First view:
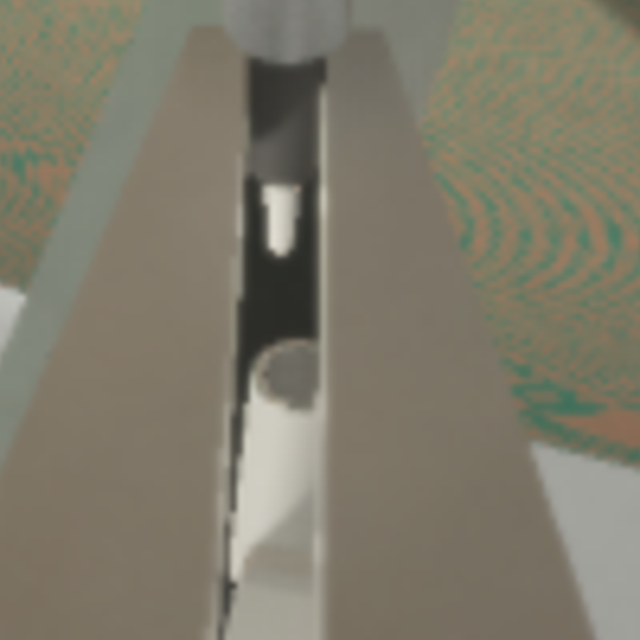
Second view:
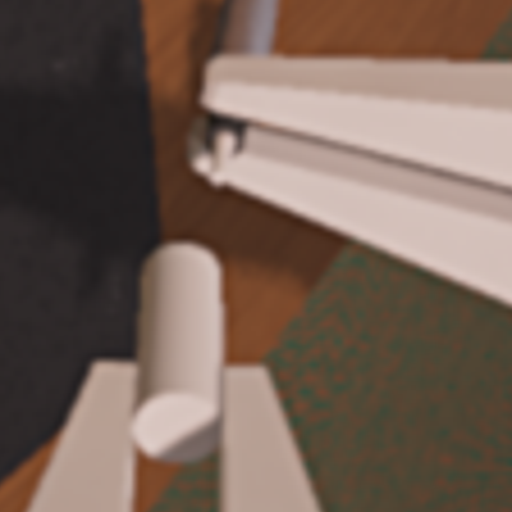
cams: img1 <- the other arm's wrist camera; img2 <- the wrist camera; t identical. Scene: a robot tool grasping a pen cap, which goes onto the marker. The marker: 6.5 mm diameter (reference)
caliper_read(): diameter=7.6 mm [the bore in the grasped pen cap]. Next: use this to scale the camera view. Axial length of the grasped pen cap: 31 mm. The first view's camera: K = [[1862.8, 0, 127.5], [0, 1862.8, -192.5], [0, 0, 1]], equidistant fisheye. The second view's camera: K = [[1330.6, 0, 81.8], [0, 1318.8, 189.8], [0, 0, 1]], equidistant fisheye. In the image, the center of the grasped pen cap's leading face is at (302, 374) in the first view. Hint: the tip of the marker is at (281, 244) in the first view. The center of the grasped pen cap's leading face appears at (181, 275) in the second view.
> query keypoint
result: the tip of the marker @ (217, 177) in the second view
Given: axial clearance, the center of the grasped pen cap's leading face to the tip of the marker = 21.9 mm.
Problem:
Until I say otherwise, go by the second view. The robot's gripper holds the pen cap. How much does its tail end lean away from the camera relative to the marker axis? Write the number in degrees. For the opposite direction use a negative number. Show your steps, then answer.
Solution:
Leading end at (181, 275)
30 mm back along its center line: (178, 421)
If it were straight, that would be at (148, 428)
The difference has a component of 11.0 px towards the camera
At about 6.71 px/mm, that's 11.0 / 6.71 = 1.6 mm
Its tail end leans asin(1.6 / 30) = 3° that way, so its leading end points away from the camera
So: -3
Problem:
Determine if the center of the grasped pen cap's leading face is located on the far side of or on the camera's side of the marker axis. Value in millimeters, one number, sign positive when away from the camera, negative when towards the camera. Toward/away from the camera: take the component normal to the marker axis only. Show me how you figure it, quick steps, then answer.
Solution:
The second view: leading end at (181, 275), marker at (217, 177)
The first view: leading end at (302, 374), marker at (281, 244)
Let g be the gap along the axis, d the offset away from the second view's camera, and s the offset to the right in the second view
s ≈ -2.2 mm
In the second view it looks 13.3 mm out along the axis: 0.51 g + 0.86 d + 0.01 s = 13.3
In the first view it looks 12.7 mm out along the axis: 0.65 g + 0.04 d + 0.76 s = 12.7
Solving: g = 22.0 mm, d = 2.5 mm
So: 2.5
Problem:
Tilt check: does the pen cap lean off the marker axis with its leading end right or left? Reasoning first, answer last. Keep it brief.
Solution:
Leading end at (181, 275)
30 mm back along its center line: (178, 421)
If it were straight, that would be at (148, 428)
The difference has a component of 28.7 px right
At about 9.11 px/mm, that's 28.7 / 9.11 = 3.2 mm
Its tail end leans asin(3.2 / 30) = 6° that way, so its leading end points left
So: left
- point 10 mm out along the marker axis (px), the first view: (278, 314)
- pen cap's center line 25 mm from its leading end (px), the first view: (279, 530)
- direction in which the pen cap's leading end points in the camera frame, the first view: [0.03, -0.86, -0.51]
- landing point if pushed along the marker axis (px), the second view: (199, 188)
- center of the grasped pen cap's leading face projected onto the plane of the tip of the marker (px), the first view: (310, 227)
